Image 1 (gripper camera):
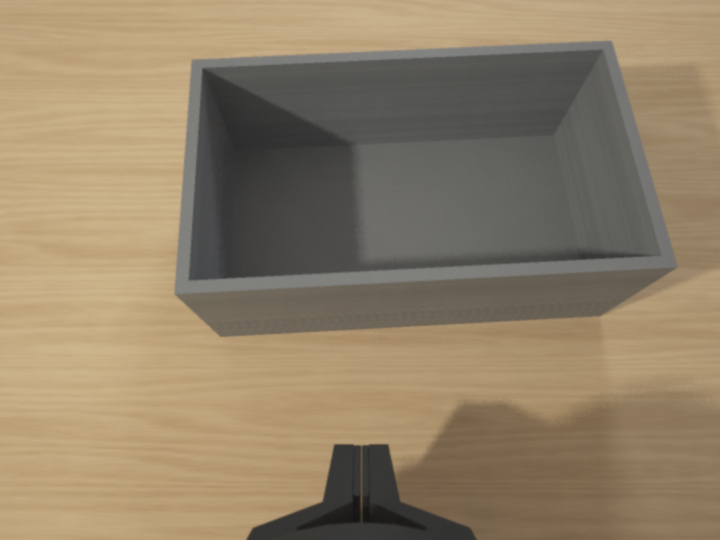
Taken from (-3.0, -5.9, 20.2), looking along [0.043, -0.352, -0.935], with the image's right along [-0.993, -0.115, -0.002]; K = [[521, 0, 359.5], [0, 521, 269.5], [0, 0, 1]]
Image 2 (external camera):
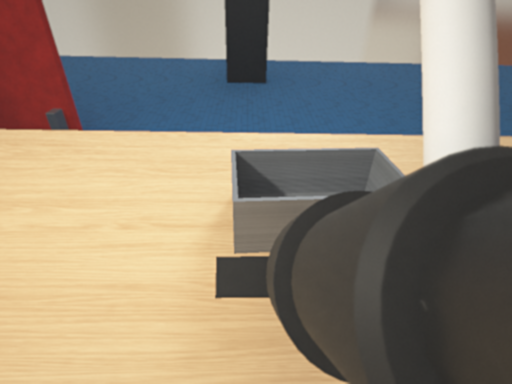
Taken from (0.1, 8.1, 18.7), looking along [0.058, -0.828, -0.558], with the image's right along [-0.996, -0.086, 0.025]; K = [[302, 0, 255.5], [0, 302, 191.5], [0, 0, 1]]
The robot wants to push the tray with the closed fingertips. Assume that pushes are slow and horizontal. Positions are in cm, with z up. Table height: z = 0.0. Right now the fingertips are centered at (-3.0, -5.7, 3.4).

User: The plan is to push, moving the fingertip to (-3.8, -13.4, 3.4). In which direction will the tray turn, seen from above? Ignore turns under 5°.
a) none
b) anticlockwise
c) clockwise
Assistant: a
